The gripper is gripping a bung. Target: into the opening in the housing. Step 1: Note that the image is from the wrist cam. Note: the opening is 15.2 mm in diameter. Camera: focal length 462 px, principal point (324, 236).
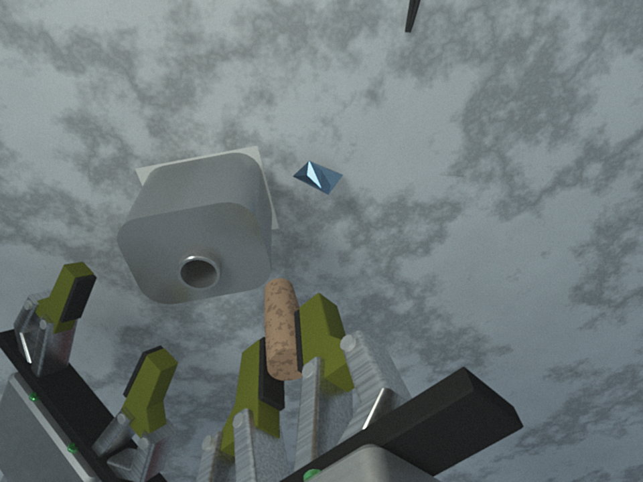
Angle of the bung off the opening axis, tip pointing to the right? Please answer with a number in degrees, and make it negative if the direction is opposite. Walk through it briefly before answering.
Tip at (278, 289)
30 mm back along its center line: (287, 343)
If it were straight, that would be at (279, 344)
The difference has a component of 7.8 px to the right
At about 2.84 px/mm, that's 7.8 / 2.84 = 2.7 mm
Its back end leans asin(2.7 / 30) = 5° that way, so its tip points to the left
Answer: -5

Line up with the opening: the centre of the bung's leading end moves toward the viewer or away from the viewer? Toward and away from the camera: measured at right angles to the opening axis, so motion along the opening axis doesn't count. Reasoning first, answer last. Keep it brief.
Tip at (278, 289), opening at (198, 274)
Gap along the axis ≈ 14.0 mm
Pushed straight in, it lands at (278, 268)
Its miss has a component of 13.2 px toward the viewer
Scale that way ≈ 1.86 px/mm
Offset = 13.2 / 1.86 = 7.1 mm
Answer: away

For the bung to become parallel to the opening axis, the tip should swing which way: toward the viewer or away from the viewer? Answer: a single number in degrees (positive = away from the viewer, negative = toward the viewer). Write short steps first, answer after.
If it were straight, the bung would be seen about 40° from end-on
It's seen about 40° from end-on
Its back end leans 40 - 40 = 0°
Answer: 0

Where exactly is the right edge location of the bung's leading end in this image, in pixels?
(293, 290)

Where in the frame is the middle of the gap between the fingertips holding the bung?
(288, 330)

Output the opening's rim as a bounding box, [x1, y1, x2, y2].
[180, 259, 217, 288]

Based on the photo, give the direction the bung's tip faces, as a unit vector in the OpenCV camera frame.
[-0.18, -0.54, 0.82]

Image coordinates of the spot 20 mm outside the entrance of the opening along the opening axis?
(191, 305)

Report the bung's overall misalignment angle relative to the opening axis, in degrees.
5
